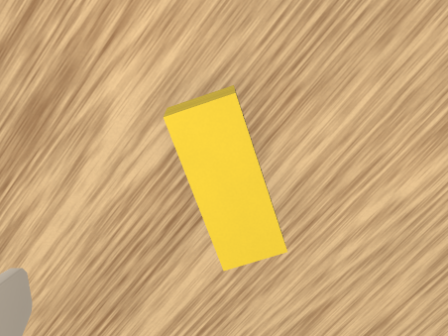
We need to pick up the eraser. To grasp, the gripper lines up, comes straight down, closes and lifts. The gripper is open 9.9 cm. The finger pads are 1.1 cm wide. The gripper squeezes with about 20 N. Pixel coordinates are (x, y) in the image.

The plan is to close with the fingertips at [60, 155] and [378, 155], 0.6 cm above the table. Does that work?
Yes.
